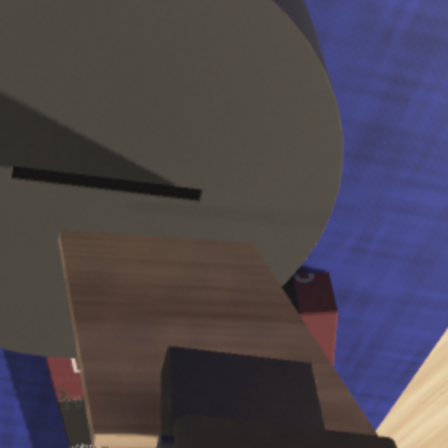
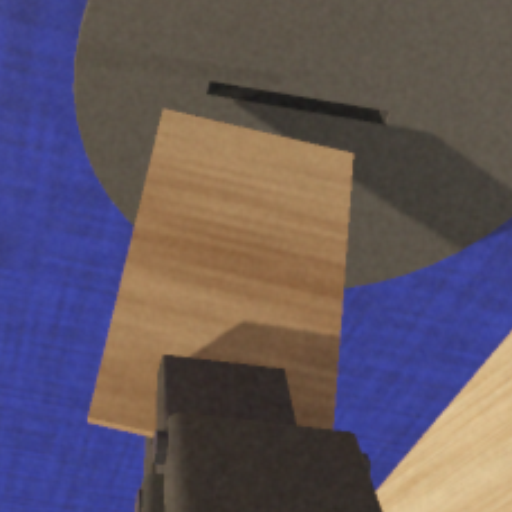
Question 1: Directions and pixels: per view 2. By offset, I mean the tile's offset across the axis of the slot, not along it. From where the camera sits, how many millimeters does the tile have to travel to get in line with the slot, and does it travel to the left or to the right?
10.5 mm, to the right

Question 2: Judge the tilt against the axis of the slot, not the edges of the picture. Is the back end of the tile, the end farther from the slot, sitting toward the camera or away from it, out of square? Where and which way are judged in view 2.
Away from it

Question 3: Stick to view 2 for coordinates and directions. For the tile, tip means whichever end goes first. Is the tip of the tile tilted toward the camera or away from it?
toward

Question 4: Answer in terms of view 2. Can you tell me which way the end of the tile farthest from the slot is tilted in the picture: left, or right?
Left

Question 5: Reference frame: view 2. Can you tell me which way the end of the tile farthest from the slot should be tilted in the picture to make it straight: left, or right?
Right

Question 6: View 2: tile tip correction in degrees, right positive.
-13.3

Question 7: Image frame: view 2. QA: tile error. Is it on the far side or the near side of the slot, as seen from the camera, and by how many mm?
Near side, 5.1 mm

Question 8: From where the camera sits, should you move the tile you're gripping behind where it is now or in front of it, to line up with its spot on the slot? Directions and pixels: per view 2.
Behind
